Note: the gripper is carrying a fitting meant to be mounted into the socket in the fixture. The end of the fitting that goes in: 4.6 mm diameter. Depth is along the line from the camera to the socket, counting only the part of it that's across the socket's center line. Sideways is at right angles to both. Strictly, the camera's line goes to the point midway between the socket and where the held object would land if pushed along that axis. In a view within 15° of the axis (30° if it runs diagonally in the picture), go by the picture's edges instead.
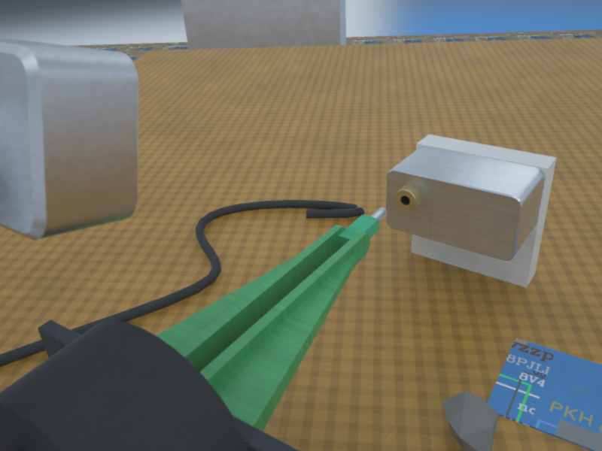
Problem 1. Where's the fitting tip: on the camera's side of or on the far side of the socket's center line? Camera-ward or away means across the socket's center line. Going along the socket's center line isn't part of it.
Camera's side
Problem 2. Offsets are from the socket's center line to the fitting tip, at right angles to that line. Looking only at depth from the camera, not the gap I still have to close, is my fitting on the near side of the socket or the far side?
It's on the near side.
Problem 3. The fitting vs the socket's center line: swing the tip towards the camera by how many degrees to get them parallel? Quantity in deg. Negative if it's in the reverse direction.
1
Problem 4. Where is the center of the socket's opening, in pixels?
(405, 200)
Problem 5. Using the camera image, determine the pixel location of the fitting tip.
(383, 211)
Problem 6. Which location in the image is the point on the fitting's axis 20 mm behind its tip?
(363, 229)
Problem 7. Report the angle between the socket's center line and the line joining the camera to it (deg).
37°
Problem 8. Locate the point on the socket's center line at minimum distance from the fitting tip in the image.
(383, 219)
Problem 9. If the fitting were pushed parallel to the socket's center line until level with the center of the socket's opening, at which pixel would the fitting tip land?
(405, 192)
